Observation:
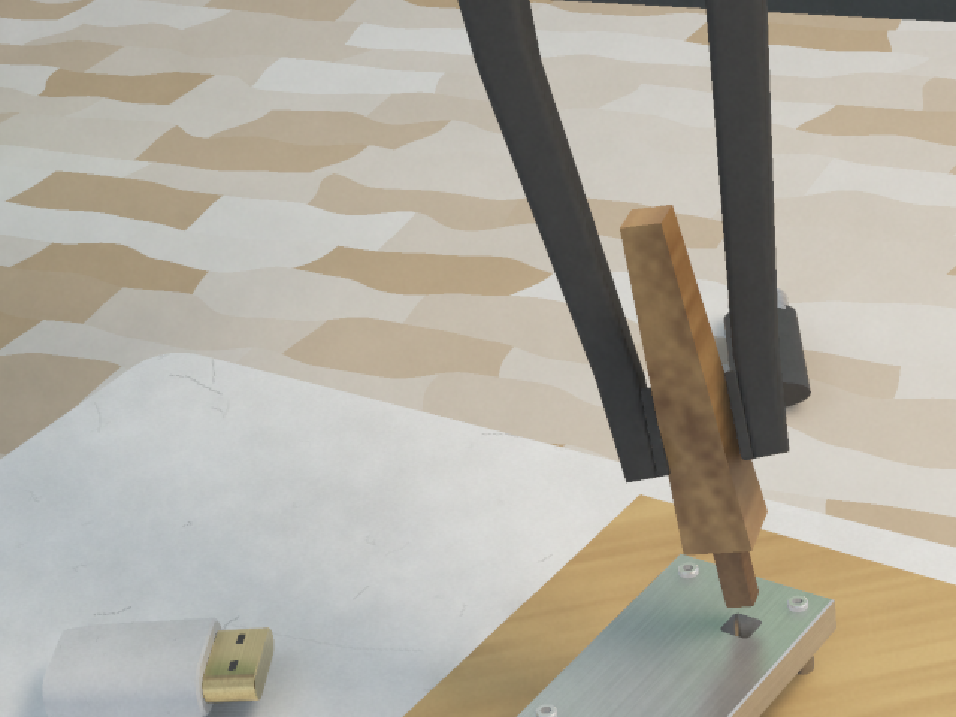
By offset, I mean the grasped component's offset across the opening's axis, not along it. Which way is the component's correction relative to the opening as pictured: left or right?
Left

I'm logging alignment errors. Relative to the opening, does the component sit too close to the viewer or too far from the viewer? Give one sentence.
It sits too far from the viewer.

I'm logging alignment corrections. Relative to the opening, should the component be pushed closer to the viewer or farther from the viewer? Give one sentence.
It should be pushed closer to the viewer.

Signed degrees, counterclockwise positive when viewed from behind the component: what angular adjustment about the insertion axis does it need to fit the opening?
-19

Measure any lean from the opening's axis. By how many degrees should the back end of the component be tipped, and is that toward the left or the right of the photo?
8°, toward the right.

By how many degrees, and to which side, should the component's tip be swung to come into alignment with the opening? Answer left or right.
8 degrees, left

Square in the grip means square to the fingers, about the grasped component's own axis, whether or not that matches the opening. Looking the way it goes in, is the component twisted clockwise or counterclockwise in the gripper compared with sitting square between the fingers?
It's twisted clockwise in the gripper.

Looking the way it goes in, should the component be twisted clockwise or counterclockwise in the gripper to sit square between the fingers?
It should be twisted counterclockwise in the gripper.

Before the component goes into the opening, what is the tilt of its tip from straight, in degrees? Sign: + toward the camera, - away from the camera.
+5°

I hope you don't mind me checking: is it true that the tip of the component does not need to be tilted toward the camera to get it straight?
Yes

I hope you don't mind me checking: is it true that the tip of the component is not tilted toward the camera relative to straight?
No
